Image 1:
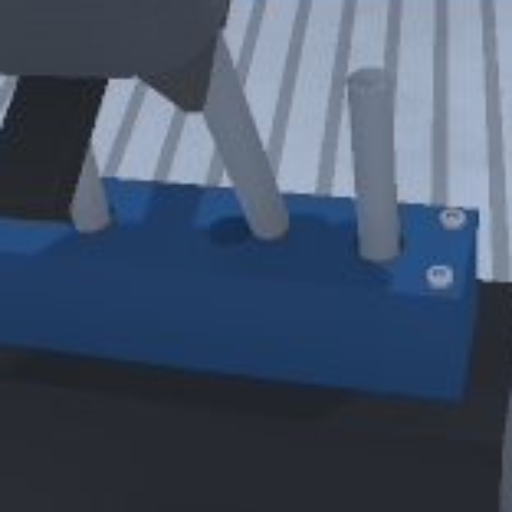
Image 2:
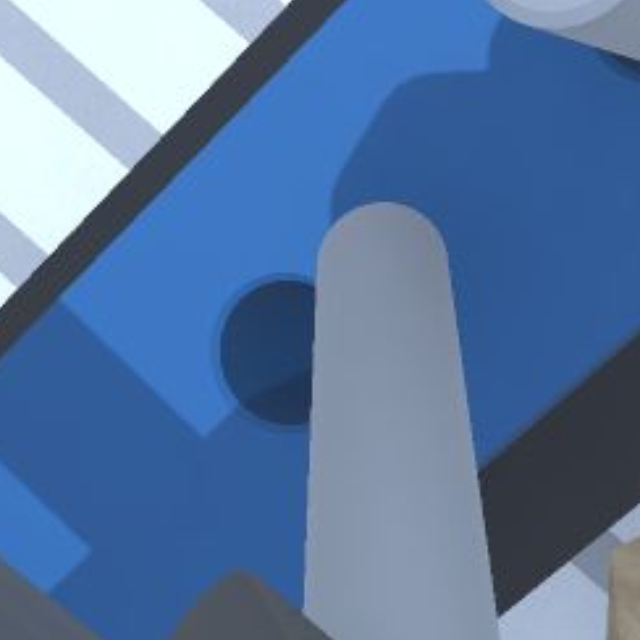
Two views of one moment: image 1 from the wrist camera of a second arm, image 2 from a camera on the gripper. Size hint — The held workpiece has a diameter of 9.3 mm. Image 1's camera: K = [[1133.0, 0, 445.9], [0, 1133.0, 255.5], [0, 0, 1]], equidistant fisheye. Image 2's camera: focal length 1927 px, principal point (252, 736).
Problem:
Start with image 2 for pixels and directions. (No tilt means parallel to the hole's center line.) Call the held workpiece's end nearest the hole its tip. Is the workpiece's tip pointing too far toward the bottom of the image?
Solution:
No

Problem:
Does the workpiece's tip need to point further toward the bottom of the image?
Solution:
Yes

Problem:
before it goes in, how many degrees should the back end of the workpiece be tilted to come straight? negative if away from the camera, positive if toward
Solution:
-11°

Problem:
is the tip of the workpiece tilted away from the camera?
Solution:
yes

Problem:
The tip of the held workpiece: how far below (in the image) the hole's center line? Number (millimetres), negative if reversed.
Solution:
-4.3

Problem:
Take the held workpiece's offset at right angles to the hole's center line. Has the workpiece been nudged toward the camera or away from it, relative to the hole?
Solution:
Toward it

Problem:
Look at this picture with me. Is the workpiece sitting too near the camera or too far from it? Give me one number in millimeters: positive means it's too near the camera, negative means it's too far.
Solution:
+10.0 mm

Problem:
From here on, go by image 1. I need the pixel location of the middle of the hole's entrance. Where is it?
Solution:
(229, 228)

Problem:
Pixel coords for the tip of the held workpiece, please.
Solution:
(270, 222)

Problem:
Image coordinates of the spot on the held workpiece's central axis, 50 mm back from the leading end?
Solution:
(223, 105)

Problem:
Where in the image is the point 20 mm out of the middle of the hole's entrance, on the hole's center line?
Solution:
(217, 163)

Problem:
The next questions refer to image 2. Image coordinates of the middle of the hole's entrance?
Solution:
(285, 354)

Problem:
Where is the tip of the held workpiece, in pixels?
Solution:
(382, 264)

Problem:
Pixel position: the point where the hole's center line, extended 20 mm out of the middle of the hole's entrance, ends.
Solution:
(196, 384)

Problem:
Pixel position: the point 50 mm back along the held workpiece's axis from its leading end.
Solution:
(398, 590)

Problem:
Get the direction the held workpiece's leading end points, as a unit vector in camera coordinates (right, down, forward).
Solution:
[0.04, -0.53, 0.85]

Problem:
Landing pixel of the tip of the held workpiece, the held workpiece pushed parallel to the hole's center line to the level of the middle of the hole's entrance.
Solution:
(394, 261)

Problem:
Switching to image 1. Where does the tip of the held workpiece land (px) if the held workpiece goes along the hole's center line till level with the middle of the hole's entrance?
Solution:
(271, 234)

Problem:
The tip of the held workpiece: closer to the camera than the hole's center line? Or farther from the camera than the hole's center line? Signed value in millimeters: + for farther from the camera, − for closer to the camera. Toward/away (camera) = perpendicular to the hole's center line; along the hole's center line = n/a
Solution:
-4.6

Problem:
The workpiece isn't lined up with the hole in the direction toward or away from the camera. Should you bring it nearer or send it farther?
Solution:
Farther

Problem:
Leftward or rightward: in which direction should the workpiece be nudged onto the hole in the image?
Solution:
Leftward

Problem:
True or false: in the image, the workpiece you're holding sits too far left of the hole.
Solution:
False
